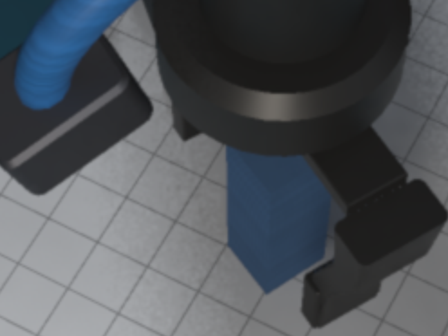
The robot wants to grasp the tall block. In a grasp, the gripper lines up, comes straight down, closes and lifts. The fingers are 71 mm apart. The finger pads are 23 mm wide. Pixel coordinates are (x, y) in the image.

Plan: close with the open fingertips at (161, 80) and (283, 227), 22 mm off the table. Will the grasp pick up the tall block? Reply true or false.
false
